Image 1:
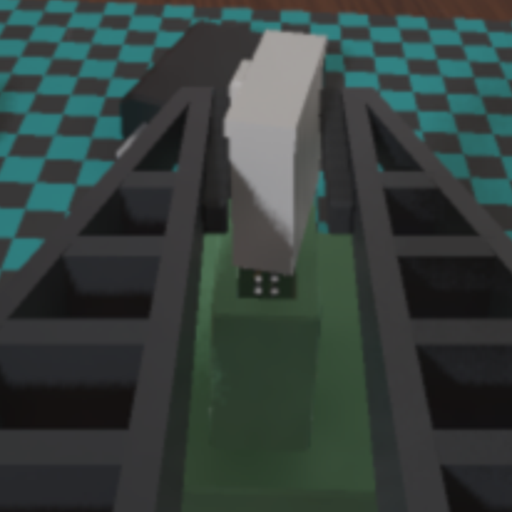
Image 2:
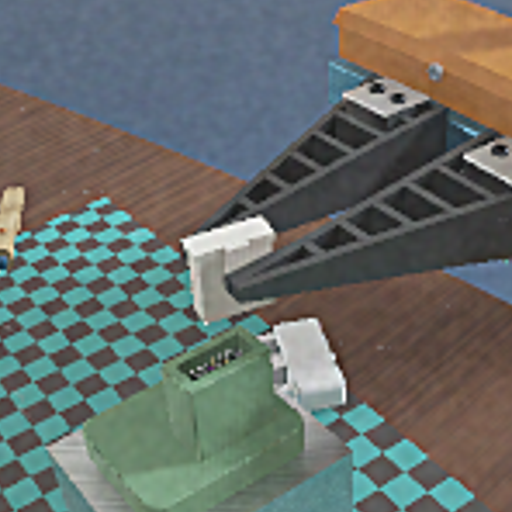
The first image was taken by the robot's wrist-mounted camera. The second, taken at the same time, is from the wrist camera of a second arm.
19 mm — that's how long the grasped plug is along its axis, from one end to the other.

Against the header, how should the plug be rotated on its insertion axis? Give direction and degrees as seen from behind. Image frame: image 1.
Anticlockwise 12°

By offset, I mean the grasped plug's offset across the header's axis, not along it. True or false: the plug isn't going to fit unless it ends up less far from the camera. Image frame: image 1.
False

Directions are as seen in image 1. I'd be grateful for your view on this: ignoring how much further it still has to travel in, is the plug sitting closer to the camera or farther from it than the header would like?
closer

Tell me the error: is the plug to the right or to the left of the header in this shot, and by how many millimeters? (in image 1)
To the right, 1.2 millimeters

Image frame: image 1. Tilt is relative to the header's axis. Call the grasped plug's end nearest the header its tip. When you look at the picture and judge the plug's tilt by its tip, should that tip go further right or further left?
The tip should go further left.

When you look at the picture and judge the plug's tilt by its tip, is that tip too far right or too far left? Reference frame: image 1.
The tip is too far right.

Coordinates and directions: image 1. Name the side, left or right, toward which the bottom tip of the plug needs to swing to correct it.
left

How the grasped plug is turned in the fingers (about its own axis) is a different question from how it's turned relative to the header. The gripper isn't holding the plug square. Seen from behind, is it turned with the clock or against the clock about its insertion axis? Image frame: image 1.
It's turned with the clock.
